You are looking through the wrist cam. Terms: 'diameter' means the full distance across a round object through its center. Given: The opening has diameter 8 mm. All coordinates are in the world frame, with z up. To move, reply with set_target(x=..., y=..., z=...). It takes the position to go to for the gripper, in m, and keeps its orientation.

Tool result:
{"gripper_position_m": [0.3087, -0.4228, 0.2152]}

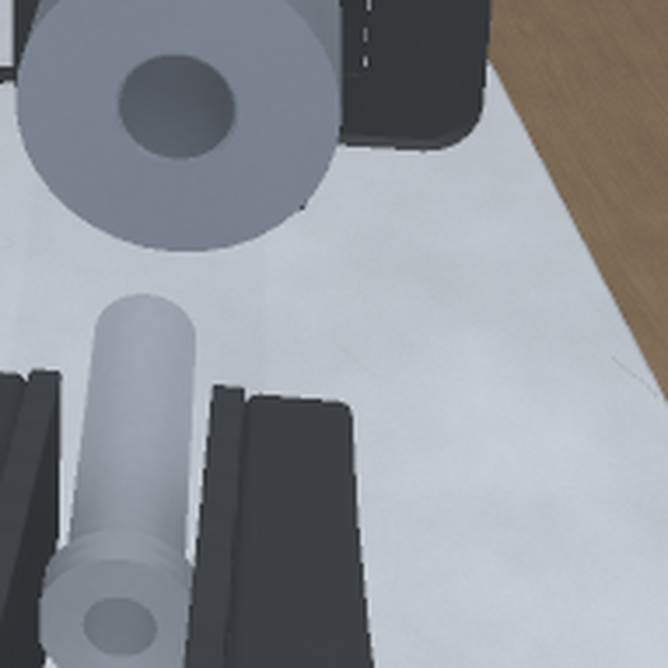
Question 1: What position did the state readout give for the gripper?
[0.3087, -0.4228, 0.2152]
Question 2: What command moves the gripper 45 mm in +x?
set_target(x=0.3537, y=-0.4228, z=0.2152)
